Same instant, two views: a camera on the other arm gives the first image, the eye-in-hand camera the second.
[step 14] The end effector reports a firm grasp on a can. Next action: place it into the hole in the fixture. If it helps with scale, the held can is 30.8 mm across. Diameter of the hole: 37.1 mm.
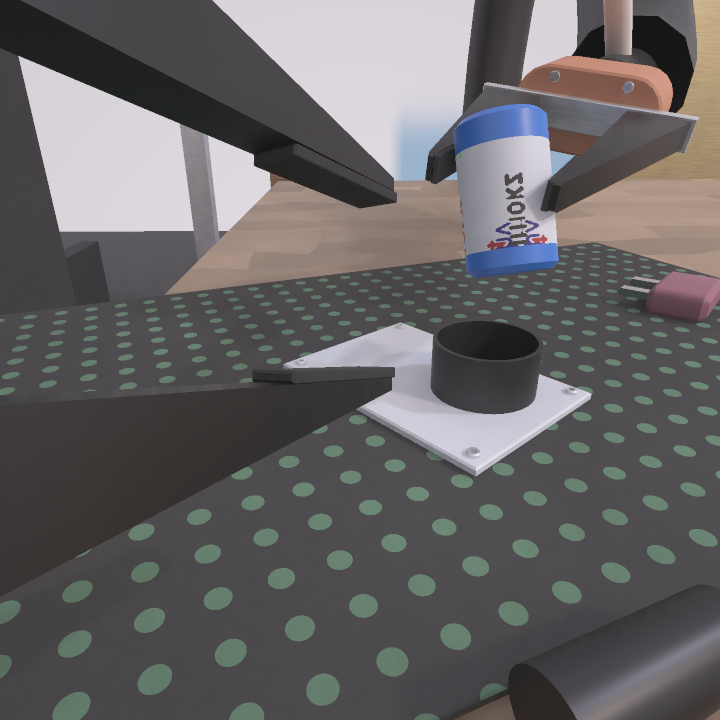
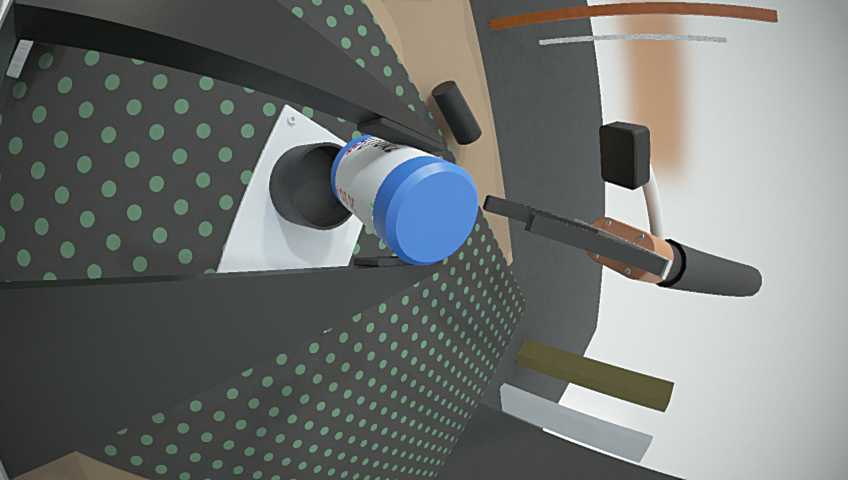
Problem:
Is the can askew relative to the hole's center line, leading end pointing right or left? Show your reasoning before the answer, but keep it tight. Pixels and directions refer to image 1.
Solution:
Leading end at [512, 272]
50 mm back along its center line: [499, 124]
If it were straight, that would be at [530, 115]
The difference has a component of 30.6 px left
At about 3.18 px/mm, that's 30.6 / 3.18 = 9.6 mm
Its back end leans asin(9.6 / 50) = 11° that way, so its leading end points right
So: right
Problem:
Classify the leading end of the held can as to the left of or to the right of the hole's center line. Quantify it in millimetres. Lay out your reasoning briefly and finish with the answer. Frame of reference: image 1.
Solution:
Leading end at [512, 272], hole at [487, 339]
Gap along the axis ≈ 26.4 mm
Pushed straight in, it lands at [504, 342]
Its miss has a component of 17.1 px right
Scale that way ≈ 2.77 px/mm
Offset = 17.1 / 2.77 = 6.2 mm
So: right, 6.2 mm
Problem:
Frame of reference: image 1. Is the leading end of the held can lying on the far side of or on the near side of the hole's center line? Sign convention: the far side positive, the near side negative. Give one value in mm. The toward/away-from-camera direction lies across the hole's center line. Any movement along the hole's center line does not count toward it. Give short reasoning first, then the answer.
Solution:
Image 1: leading end at [512, 272], hole at [487, 339]
Image 2: leading end at [366, 172], hole at [327, 186]
Let g be the gap along the axis, d the offset away from image 1's camera, and s the offset to the right in image 1
s ≈ 6.2 mm
In image 1 it looks 23.6 mm out along the axis: 0.92 g + 0.38 d - 0.01 s = 23.6
In image 2 it looks 14.9 mm out along the axis: 0.55 g - 0.82 d - 0.18 s = 14.9
Solving: g = 26.5 mm, d = -1.8 mm
So: -1.8
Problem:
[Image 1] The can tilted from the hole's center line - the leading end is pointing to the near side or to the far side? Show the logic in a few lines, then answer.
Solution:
If it were straight, the can would be seen about 74° from end-on
It's seen about 91° from end-on
Its back end leans 91 - 74 = 17° to the far side, so its leading end points to the near side
So: near side
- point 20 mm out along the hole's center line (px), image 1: [492, 287]
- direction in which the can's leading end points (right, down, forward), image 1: [0.11, 0.99, 0.10]
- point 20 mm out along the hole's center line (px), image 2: [354, 188]
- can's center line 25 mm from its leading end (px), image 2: [395, 190]
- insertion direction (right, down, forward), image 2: [-0.74, -0.17, 0.65]
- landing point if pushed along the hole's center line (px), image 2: [329, 172]
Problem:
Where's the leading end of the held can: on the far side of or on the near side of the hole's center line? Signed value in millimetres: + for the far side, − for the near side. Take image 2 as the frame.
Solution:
0.8
